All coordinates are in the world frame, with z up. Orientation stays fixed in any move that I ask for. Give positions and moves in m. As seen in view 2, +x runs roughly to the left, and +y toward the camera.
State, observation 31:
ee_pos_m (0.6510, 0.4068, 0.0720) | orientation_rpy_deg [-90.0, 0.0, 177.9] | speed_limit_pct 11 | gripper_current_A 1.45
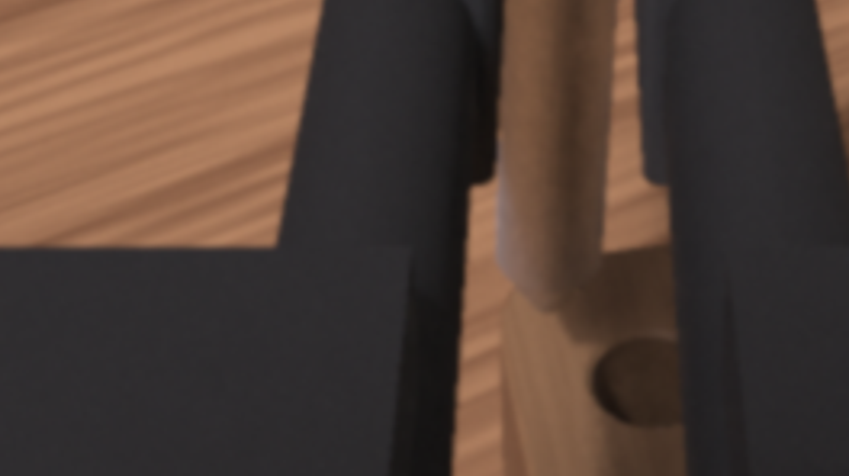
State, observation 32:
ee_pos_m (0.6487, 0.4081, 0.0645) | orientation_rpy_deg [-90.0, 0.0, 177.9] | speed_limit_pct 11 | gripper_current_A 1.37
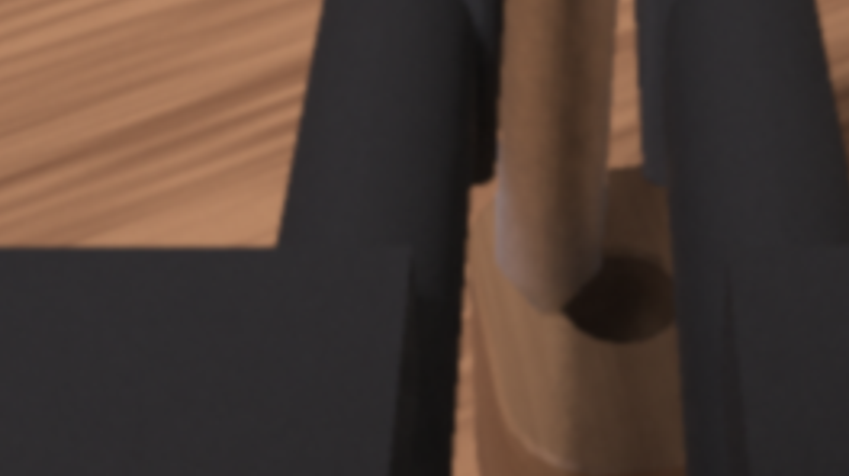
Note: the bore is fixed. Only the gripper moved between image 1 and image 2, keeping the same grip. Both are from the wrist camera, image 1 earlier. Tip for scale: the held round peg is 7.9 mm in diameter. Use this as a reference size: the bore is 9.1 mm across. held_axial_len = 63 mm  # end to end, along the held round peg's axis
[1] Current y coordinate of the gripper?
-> 0.4081
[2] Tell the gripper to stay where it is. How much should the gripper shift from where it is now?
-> (0.0000, 0.0000, 0.0000)
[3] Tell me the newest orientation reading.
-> [-90.0, 0.0, 177.9]
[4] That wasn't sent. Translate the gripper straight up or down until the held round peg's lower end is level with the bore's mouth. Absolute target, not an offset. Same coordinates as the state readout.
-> (0.6487, 0.4081, 0.0643)
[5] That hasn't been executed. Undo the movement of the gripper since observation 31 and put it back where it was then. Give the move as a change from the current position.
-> (0.0023, -0.0013, 0.0075)
